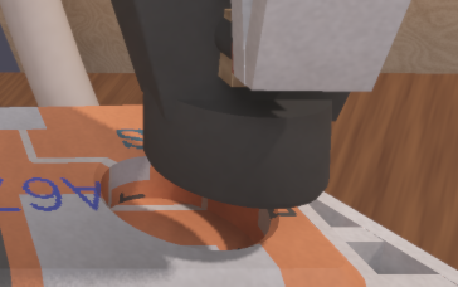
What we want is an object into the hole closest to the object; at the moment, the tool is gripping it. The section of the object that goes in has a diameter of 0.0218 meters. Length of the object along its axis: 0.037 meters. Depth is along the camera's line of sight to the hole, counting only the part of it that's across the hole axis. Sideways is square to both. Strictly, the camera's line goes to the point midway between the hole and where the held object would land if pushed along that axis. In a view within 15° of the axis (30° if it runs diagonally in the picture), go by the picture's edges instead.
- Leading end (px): [230, 165]
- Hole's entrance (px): [181, 192]
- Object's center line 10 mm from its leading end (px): [231, 95]
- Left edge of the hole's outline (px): [101, 173]
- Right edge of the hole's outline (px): [270, 213]
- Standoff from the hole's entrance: 8.4 mm
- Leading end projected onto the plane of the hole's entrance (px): [226, 220]
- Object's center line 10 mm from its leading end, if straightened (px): [234, 97]
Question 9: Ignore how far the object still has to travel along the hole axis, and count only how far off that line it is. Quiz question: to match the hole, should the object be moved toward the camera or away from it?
Away from it
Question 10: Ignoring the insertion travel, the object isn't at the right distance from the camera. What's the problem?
It's too close to the camera.
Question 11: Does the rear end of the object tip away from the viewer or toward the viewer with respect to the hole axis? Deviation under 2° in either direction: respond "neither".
Away
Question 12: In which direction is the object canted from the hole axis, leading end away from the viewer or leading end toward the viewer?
Toward
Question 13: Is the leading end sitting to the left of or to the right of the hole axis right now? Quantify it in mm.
5.8 mm right
